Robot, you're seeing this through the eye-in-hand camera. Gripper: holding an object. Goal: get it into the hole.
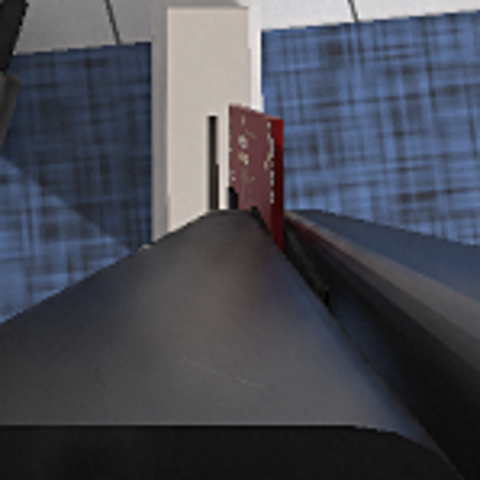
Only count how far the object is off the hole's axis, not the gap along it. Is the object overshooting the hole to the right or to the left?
right

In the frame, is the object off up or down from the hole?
up

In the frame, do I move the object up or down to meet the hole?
down

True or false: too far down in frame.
False

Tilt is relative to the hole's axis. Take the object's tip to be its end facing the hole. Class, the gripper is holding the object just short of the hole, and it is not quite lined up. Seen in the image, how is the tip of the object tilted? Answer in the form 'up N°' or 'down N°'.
up 2°

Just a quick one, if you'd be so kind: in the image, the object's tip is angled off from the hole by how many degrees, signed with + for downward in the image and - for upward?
-2°

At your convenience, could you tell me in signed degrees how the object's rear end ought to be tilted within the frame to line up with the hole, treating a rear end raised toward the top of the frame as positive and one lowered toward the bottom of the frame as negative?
+2°
